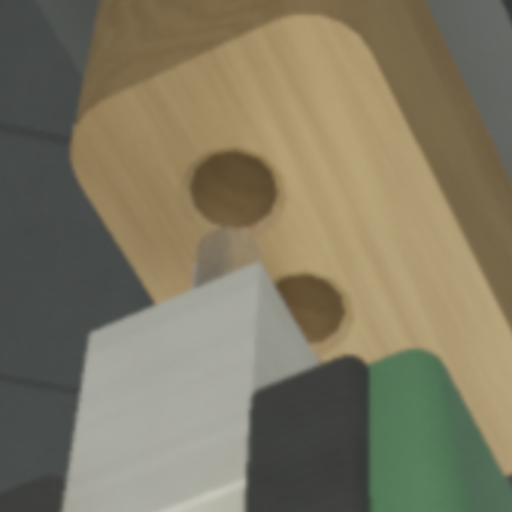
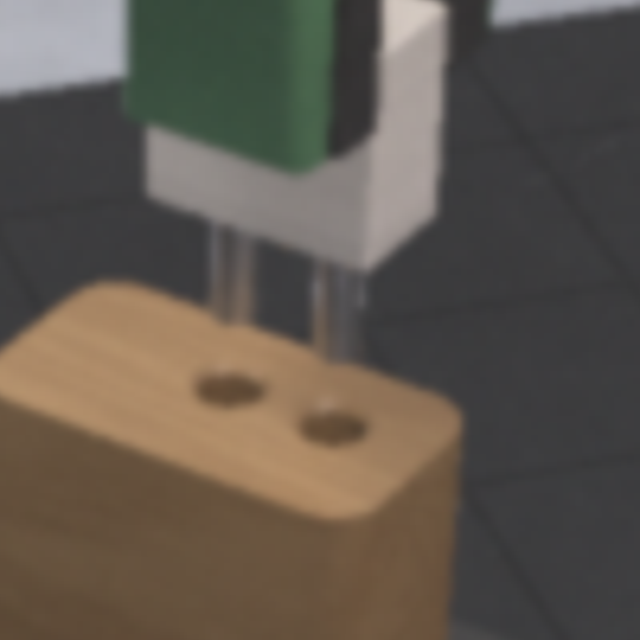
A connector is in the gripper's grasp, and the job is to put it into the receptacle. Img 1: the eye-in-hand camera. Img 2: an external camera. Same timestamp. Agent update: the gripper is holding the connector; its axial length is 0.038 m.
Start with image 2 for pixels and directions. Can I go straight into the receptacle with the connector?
Yes. It's lined up and straight, so guide it straight in.
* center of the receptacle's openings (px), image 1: (268, 256)
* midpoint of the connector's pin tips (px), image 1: (265, 316)
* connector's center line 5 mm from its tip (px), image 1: (263, 354)
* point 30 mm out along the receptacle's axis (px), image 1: (254, 492)
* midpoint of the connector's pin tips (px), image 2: (284, 332)
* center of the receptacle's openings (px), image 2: (280, 404)
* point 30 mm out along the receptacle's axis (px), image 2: (295, 143)
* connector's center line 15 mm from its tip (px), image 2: (290, 202)
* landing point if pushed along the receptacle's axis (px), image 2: (280, 403)
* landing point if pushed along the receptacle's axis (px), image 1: (268, 257)
